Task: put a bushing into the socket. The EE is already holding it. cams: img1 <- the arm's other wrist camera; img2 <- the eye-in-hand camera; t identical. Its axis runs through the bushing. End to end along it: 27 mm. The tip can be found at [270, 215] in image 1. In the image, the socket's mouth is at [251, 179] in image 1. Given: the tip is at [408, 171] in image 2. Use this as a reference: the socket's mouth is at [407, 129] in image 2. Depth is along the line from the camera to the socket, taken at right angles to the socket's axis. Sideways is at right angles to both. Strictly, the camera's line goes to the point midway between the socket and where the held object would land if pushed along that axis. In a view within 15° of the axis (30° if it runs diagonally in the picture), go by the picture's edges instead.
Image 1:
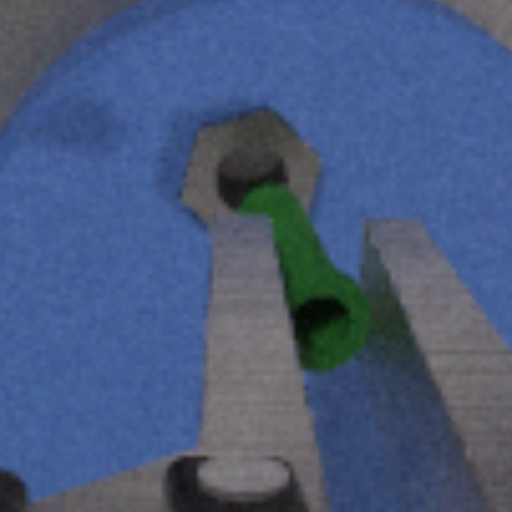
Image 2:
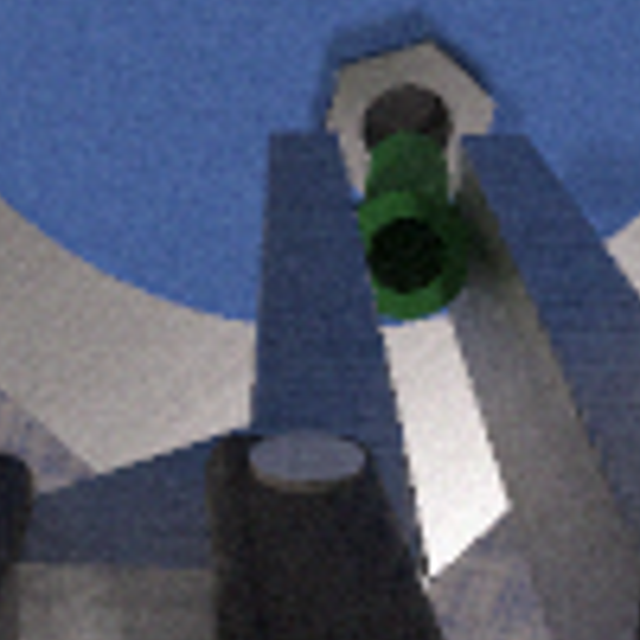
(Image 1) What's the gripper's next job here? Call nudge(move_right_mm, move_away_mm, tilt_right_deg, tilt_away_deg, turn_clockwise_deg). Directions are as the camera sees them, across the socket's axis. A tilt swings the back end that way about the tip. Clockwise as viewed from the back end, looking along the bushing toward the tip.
nudge(-1.2, -0.1, -5, -4, 0)
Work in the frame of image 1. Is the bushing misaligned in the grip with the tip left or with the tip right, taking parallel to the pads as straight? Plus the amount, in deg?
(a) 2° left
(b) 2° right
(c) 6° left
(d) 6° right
c
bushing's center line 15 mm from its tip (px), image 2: [407, 214]
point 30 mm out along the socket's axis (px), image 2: [446, 229]
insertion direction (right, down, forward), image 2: [0.02, -0.21, 0.98]
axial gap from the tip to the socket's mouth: 13.6 mm
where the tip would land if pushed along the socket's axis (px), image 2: [393, 130]
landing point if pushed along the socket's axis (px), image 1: [262, 178]
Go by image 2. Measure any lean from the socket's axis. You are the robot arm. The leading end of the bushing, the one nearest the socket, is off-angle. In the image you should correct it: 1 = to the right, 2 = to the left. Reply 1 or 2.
2
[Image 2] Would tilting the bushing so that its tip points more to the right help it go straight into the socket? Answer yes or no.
no
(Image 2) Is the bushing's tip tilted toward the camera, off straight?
No.
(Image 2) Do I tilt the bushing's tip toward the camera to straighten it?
Yes.
